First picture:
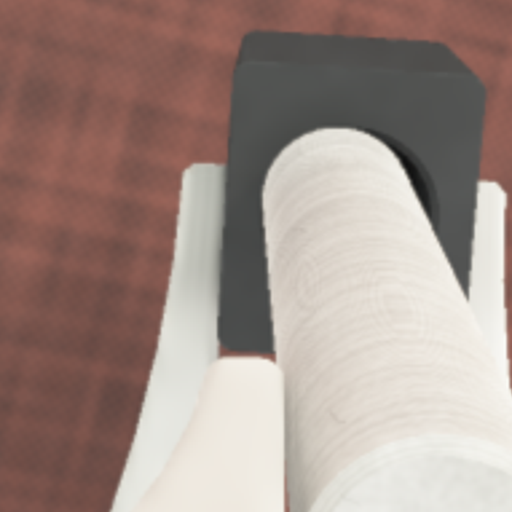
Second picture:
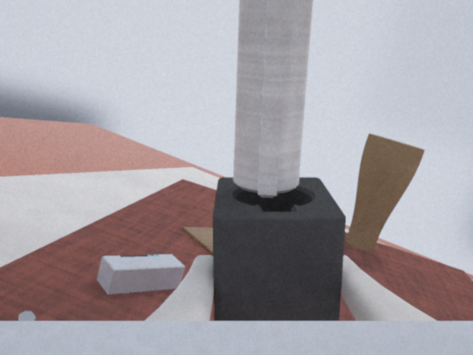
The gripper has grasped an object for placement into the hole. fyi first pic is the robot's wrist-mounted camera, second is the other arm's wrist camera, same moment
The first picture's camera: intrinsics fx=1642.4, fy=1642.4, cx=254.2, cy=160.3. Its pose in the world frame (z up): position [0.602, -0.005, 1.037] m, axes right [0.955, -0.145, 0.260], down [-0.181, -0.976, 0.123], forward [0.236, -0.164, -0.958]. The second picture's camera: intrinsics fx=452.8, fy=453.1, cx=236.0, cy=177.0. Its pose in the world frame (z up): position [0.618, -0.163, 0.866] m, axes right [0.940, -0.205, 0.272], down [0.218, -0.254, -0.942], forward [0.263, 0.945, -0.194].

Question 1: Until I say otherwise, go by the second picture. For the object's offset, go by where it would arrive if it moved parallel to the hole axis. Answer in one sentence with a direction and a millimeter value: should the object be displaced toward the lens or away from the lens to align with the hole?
It should be displaced 2 mm toward the lens.
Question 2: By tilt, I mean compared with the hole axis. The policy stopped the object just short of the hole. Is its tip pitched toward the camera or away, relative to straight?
Its tip is pitched away from the camera.
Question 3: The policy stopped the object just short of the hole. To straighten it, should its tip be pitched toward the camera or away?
Its tip should be pitched toward the camera.
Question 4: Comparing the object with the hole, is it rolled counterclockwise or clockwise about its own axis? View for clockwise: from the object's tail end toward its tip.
clockwise
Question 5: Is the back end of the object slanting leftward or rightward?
It slants rightward.
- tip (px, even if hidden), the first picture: (335, 197)
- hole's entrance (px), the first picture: (349, 215)
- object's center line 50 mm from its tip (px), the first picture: (368, 317)
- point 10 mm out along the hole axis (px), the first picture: (353, 232)
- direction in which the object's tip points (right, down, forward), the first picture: [-0.02, -0.21, 0.98]
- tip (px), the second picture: (265, 184)
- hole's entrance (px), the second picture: (273, 194)
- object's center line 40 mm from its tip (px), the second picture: (274, 34)
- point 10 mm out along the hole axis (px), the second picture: (274, 159)
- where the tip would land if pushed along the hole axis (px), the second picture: (265, 191)
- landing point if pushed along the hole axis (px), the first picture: (334, 194)
